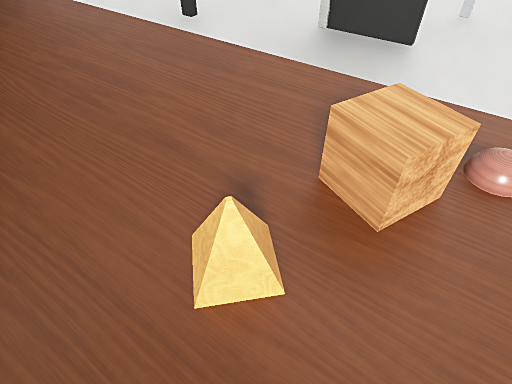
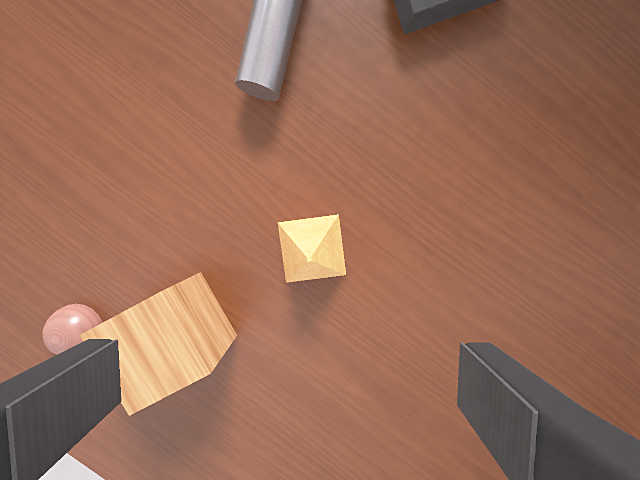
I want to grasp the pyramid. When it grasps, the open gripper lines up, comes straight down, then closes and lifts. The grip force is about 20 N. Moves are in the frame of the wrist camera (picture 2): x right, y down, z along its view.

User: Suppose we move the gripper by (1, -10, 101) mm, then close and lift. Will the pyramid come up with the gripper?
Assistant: No

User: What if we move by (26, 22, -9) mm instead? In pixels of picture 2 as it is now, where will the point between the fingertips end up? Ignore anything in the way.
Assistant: (380, 467)

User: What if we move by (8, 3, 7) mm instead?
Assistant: (314, 370)

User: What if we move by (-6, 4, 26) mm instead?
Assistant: (280, 353)

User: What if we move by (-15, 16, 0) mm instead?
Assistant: (237, 426)

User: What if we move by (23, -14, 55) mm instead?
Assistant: (347, 293)

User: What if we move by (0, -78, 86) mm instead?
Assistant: (303, 174)

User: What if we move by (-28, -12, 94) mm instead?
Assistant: (258, 286)
